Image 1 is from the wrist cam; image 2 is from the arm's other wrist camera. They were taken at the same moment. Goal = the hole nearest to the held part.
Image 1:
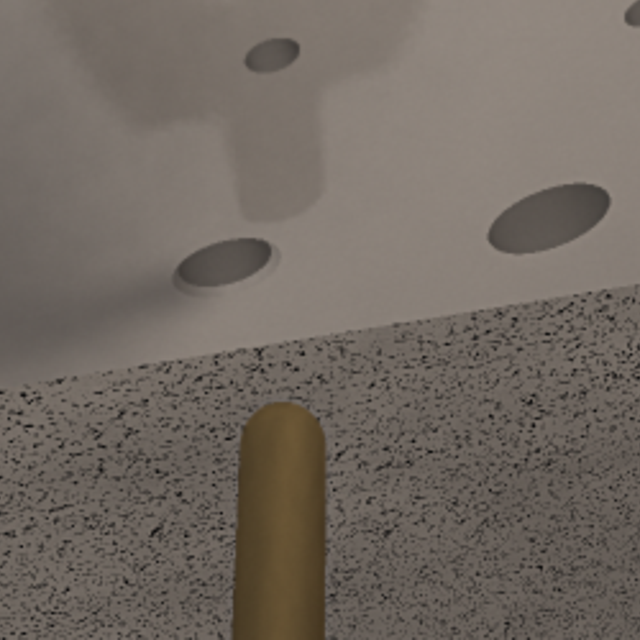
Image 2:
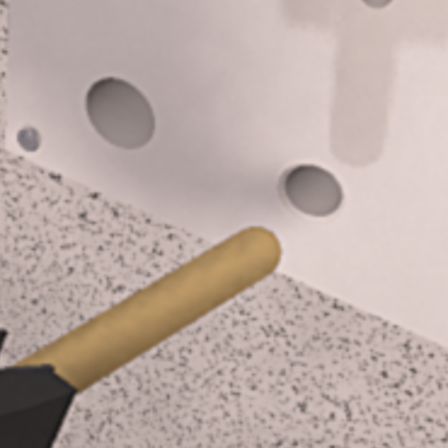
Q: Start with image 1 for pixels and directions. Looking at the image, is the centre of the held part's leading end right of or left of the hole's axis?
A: right

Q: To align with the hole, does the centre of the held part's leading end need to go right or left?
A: left

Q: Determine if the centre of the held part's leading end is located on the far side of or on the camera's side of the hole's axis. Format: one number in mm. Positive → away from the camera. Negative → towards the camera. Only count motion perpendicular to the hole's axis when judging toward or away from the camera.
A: -3.4

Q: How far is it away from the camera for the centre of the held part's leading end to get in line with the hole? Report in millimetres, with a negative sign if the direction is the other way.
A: 3.4

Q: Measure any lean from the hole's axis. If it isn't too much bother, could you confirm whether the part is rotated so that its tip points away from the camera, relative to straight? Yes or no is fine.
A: Yes

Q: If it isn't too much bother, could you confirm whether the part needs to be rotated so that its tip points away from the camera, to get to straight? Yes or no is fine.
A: No

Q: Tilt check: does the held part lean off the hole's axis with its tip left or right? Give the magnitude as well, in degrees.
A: 15 degrees right

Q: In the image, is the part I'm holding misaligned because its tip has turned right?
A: Yes

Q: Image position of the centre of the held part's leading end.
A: [283, 407]

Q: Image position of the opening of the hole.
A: [227, 268]

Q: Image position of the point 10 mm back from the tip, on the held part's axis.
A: [281, 514]

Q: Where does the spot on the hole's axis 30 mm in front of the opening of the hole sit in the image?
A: [308, 573]

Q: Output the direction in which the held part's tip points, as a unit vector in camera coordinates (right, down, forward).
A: [0.03, -0.74, 0.67]

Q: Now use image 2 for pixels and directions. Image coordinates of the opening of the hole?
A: [310, 194]

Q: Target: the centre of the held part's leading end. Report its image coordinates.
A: [271, 242]

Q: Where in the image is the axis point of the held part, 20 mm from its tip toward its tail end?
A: [170, 304]

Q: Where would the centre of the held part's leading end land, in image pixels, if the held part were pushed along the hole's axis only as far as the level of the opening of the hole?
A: [322, 176]

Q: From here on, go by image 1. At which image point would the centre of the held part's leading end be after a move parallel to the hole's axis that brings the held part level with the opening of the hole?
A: [239, 247]
